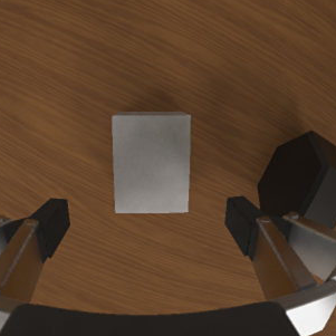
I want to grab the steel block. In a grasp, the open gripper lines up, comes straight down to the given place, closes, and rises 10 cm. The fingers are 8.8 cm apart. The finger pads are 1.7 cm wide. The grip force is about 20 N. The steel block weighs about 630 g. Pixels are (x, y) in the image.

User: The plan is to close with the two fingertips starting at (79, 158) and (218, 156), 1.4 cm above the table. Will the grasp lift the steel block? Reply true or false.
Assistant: true
